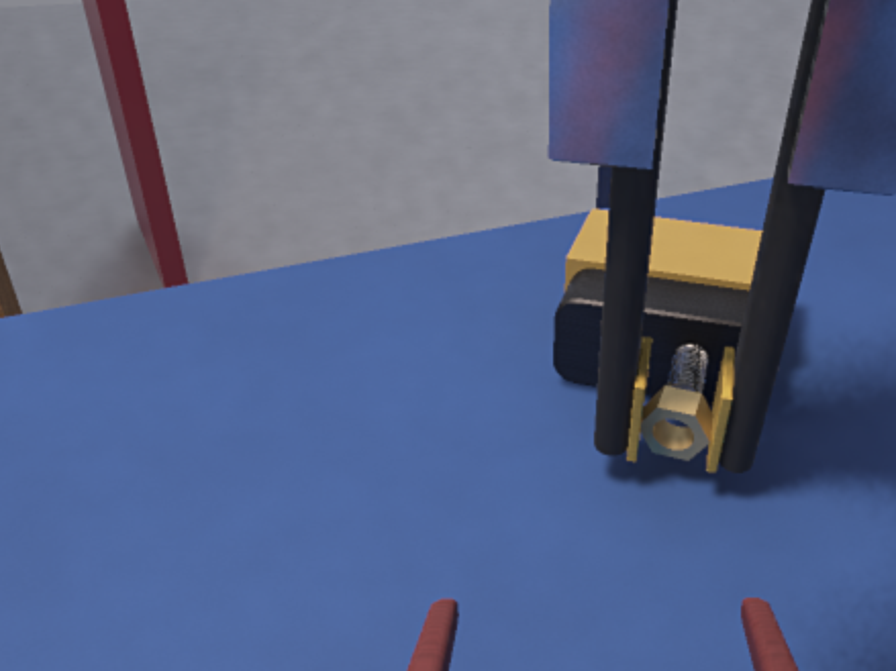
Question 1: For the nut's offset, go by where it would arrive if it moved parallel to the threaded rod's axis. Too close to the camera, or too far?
Too close.
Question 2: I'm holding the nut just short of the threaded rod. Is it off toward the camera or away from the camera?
It's off toward the camera.
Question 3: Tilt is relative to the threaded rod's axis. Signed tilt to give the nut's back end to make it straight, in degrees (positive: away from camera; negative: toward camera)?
-8.8°
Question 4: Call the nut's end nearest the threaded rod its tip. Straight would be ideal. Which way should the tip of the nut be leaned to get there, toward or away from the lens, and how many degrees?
Away from the lens, 8.8°
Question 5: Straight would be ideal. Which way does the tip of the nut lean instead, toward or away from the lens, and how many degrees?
Toward the lens, 8.8°
